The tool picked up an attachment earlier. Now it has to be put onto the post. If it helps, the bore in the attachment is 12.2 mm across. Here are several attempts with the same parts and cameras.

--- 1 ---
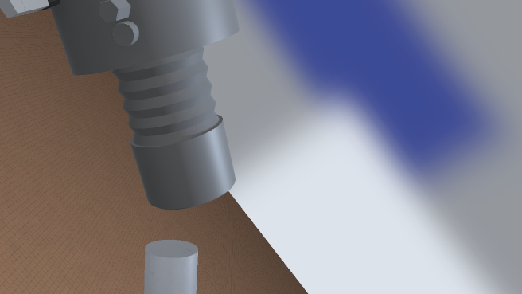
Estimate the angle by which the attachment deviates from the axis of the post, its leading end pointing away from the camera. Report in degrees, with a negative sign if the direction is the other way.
11
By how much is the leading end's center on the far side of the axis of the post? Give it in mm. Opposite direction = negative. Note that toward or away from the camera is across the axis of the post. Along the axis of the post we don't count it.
-5.5
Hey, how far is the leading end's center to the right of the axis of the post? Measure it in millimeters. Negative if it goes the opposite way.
3.6

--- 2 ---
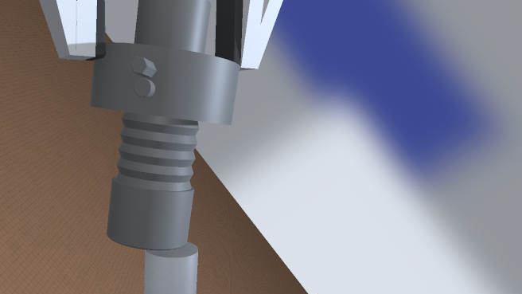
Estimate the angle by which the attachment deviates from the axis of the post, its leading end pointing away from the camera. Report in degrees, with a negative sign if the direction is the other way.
-3
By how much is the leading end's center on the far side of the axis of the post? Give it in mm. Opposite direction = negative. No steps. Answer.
2.6
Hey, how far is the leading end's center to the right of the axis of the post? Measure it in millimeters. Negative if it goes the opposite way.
-5.3

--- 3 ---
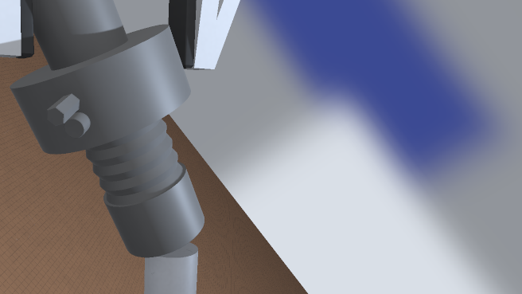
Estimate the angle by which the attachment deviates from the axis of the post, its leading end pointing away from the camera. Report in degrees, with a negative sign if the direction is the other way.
13
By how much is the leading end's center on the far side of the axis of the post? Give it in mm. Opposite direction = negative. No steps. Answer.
-0.6
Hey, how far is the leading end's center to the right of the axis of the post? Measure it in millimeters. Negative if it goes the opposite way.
-1.4

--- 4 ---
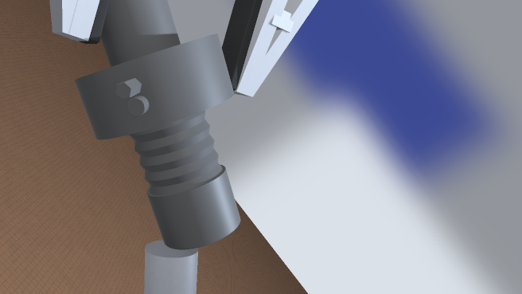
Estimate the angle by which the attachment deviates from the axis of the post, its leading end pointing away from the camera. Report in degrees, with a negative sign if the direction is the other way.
5
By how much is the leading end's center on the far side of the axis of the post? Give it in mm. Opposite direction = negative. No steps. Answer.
3.6
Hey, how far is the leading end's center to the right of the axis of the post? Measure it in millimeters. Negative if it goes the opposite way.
6.4
